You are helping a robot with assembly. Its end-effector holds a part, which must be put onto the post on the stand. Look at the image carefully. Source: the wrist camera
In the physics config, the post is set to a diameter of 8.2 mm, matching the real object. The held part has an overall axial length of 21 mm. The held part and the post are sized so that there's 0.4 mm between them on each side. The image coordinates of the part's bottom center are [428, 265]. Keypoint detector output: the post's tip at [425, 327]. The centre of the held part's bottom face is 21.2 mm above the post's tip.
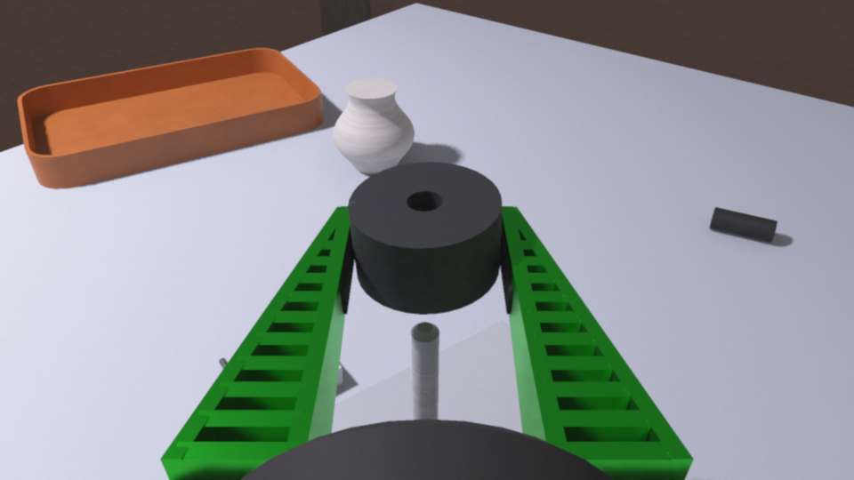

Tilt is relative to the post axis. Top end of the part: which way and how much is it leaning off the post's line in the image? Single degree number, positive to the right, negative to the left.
-2°
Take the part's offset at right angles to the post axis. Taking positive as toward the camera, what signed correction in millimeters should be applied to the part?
+1.3 mm
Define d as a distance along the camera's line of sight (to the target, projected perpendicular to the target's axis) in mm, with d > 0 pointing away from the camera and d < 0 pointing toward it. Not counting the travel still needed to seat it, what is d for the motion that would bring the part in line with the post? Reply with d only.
-1.3
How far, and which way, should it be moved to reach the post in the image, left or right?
0.8 mm left
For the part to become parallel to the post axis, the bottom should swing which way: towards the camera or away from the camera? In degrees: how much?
1 degree towards
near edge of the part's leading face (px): [428, 315]
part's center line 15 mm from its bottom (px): [425, 219]
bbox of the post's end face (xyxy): [417, 321, 432, 332]
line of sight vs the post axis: 46 degrees
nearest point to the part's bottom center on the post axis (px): [424, 268]
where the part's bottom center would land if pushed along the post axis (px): [427, 324]
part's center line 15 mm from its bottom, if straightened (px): [428, 218]
